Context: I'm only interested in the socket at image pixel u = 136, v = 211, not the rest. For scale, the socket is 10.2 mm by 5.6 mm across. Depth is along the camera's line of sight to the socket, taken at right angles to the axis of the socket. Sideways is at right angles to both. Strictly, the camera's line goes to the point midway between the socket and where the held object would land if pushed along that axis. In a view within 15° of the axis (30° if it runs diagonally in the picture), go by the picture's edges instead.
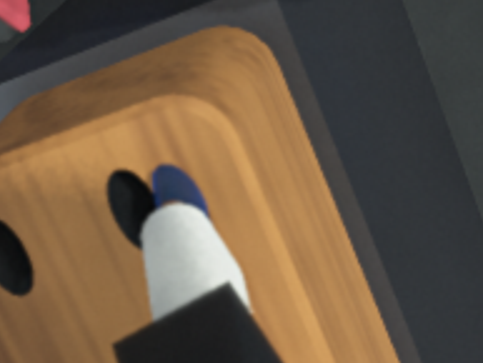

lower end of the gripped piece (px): (180, 196)
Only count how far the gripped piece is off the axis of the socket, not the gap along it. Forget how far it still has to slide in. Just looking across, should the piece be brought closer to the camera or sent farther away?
farther away
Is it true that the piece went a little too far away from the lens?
No
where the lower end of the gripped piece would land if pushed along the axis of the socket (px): (184, 189)
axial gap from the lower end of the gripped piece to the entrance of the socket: 2.2 mm
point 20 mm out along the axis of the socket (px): (89, 285)
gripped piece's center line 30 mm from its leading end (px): (208, 341)
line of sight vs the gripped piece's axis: 26°
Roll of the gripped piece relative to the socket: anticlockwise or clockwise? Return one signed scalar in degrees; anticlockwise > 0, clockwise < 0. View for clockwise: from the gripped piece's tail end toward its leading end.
+6
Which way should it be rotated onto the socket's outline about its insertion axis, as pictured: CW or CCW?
CW
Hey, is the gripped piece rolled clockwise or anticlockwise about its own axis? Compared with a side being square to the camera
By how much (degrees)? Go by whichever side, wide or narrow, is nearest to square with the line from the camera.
anticlockwise, 20°
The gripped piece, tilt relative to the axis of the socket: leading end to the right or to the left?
left
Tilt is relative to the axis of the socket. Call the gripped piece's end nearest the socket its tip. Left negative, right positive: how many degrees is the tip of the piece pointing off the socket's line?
-17°
